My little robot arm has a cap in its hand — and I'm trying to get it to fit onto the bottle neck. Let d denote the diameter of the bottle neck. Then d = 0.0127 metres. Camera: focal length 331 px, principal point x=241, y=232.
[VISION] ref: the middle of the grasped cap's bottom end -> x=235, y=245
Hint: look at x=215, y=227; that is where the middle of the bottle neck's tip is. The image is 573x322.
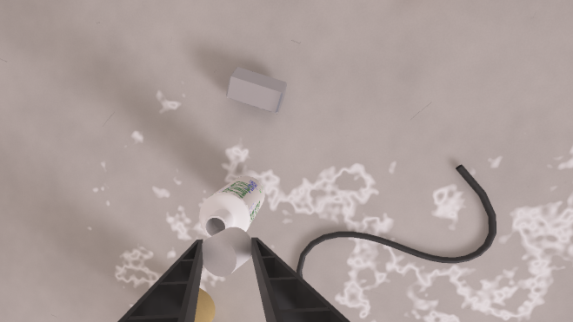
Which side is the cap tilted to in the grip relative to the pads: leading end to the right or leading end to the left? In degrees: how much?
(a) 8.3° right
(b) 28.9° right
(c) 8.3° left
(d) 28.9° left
b
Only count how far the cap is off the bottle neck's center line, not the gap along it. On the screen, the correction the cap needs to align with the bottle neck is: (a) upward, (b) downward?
(a) upward
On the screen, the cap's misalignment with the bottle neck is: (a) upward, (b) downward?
(b) downward
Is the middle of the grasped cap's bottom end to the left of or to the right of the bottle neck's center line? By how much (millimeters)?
12.5 mm right
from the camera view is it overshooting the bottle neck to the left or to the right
to the right
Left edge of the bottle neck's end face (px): x=203, y=226
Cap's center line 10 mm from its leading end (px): x=225, y=251
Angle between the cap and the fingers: 28.9°
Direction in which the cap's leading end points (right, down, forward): [0.44, -0.26, 0.86]
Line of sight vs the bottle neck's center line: 21.3°
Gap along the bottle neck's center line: 9.8 mm
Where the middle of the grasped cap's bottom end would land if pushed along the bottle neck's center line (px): x=239, y=239
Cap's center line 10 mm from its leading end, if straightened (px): x=231, y=252
